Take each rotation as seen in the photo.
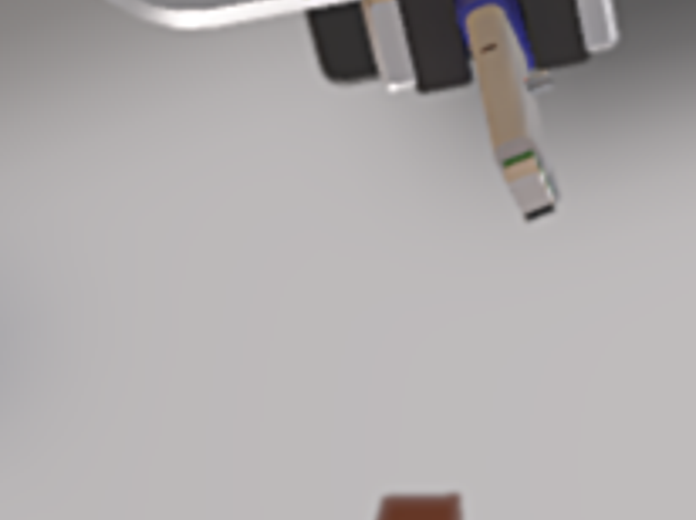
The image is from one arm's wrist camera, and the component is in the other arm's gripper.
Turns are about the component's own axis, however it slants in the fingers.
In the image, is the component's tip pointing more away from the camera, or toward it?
Toward
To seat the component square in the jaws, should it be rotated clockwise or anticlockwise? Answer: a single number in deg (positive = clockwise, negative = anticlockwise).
+12
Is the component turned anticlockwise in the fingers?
Yes
